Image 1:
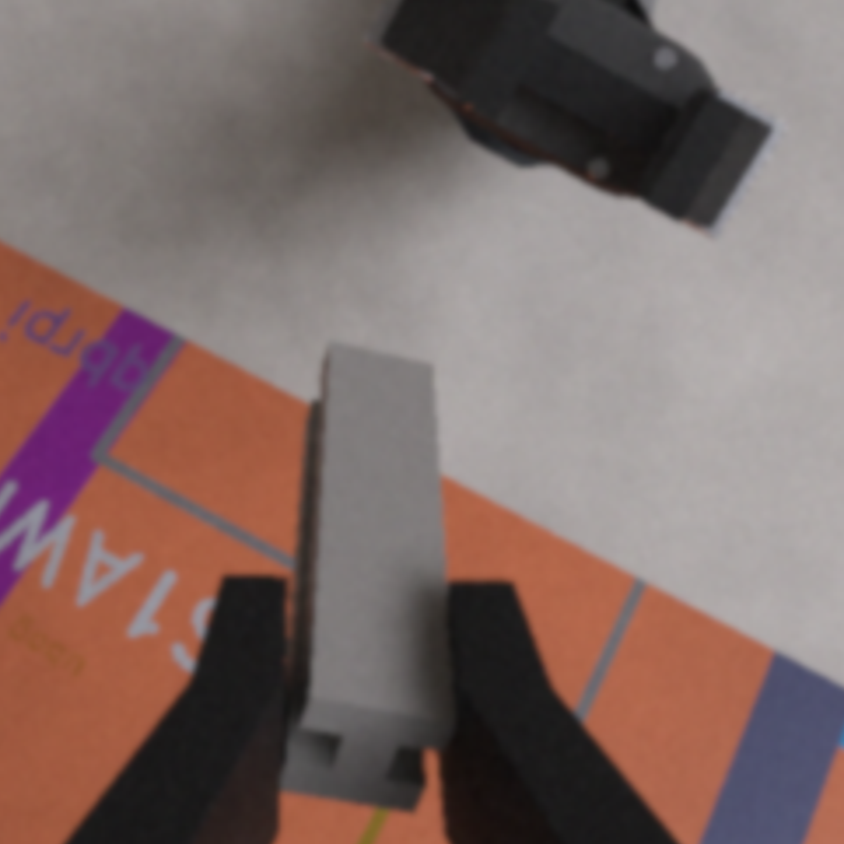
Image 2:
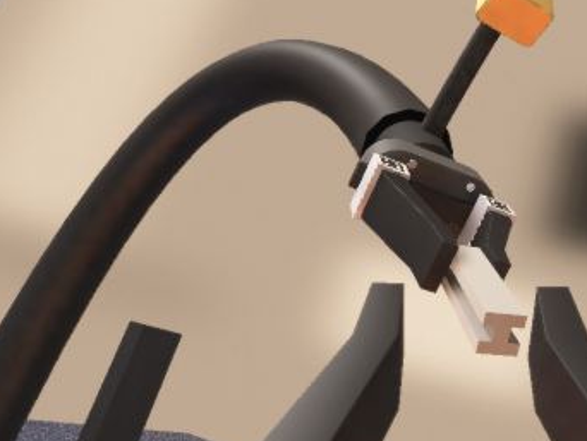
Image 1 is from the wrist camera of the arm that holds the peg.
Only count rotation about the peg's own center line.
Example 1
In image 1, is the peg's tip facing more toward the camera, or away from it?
Away

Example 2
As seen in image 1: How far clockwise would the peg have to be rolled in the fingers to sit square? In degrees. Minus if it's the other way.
-12

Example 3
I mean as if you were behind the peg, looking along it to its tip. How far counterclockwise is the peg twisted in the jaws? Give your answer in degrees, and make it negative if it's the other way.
-12
